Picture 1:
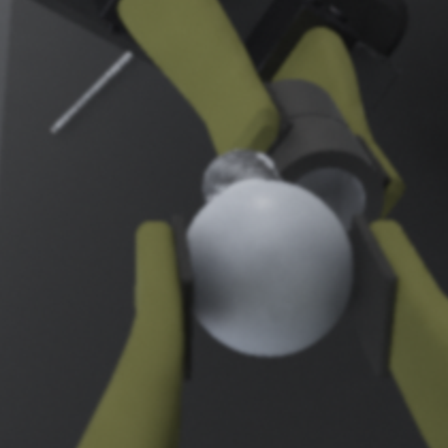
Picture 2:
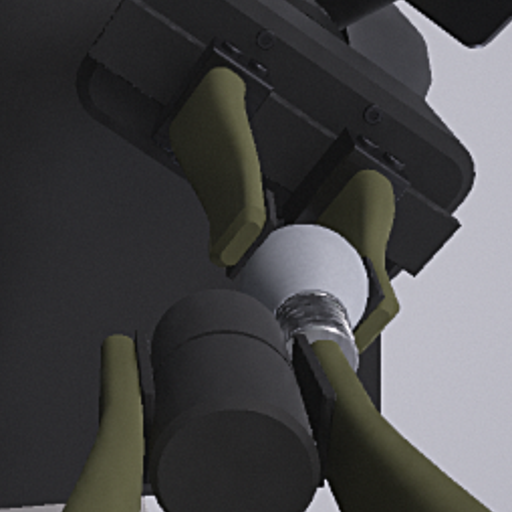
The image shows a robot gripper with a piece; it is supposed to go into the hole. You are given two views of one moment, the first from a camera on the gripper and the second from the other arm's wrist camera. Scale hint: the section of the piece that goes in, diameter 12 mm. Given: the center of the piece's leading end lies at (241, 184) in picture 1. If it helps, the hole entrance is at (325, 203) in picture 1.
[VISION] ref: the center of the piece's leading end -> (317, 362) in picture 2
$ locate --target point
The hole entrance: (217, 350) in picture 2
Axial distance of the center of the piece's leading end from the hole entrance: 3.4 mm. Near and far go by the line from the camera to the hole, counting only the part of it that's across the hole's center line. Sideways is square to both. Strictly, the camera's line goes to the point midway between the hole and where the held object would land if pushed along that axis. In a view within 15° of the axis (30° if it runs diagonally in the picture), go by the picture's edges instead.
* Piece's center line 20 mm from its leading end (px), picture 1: (260, 246)
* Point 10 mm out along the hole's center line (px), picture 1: (341, 237)
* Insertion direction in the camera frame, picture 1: [-0.08, -0.36, 0.93]
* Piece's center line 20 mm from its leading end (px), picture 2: (305, 300)
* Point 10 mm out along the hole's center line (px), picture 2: (213, 320)
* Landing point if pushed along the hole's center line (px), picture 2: (321, 373)
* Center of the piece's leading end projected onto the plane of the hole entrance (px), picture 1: (238, 173)
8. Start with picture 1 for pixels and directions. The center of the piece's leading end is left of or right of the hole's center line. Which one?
Left
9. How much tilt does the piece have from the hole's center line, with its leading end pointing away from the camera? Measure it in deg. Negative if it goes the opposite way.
4
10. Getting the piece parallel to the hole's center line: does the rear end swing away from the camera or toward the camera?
Away
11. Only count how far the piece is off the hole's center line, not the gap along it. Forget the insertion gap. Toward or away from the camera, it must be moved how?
Away from the camera
